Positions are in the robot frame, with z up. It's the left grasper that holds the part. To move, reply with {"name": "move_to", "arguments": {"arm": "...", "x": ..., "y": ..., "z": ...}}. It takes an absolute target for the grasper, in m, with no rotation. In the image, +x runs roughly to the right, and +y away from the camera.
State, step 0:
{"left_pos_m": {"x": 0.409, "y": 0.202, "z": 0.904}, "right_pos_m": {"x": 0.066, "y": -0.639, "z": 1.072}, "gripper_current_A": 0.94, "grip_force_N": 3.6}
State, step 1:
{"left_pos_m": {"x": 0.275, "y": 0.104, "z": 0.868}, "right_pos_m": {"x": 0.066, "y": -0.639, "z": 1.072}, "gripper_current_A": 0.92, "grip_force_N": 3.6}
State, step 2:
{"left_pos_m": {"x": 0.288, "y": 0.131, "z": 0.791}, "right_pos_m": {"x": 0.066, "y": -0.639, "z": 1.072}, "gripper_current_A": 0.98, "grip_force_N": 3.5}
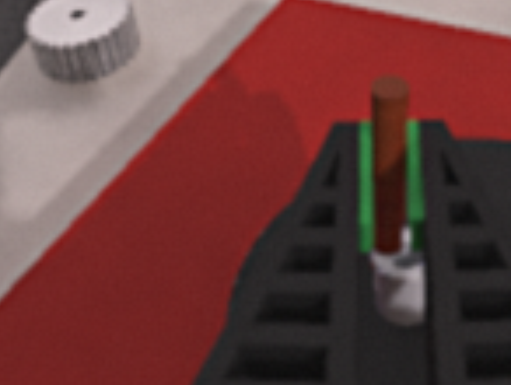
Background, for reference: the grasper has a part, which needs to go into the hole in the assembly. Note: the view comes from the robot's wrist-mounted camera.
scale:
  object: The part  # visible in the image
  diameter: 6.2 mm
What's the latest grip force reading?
3.5 N

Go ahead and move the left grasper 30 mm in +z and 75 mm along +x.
{"name": "move_to", "arguments": {"arm": "left", "x": 0.363, "y": 0.131, "z": 0.821}}
